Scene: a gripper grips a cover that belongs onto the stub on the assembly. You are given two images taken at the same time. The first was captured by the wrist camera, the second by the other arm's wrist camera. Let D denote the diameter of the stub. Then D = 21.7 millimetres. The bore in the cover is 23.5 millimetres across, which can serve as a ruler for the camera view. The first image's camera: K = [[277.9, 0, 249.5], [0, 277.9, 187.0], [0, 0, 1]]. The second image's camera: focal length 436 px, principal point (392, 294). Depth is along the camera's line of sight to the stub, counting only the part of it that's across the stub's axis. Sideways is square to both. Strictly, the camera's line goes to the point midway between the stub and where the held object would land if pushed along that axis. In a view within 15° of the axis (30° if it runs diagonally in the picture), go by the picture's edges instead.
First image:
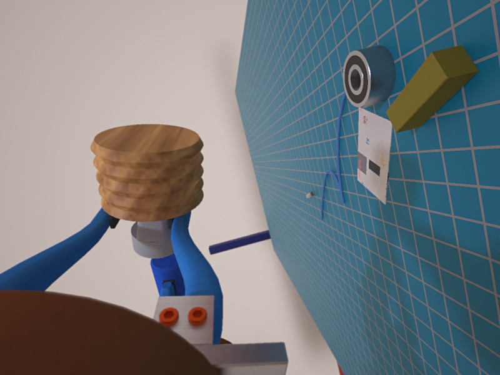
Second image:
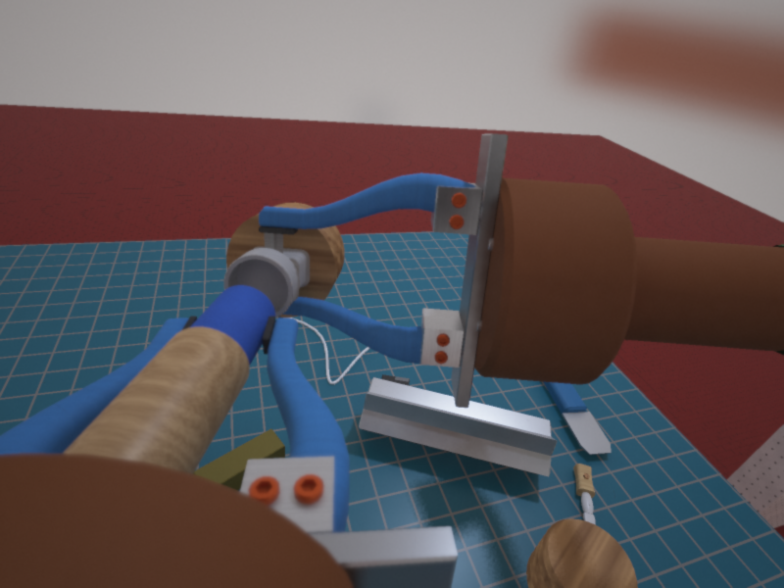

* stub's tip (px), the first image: (169, 256)
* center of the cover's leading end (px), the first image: (159, 242)
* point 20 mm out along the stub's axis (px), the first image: (162, 228)
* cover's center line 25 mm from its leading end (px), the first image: (155, 204)
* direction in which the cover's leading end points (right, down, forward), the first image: [-0.07, 0.89, 0.44]
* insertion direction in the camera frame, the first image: [0.05, 0.88, 0.46]
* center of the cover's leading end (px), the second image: (258, 288)
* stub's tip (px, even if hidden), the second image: (247, 310)
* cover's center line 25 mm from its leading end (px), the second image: (277, 270)
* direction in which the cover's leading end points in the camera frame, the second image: [-0.05, 0.34, -0.94]
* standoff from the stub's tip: 11.1 mm
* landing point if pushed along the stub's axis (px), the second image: (247, 302)
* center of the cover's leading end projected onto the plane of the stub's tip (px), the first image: (163, 257)
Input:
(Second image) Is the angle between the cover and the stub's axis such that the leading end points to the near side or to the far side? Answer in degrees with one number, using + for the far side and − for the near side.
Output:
-6.3
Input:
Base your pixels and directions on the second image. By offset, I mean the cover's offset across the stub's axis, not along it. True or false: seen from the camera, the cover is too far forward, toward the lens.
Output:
True
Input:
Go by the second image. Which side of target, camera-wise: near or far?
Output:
Near.
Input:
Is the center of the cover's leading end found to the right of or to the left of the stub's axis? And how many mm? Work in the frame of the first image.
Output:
3.4 mm left
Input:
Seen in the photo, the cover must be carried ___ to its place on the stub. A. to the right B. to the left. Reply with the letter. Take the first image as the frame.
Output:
A
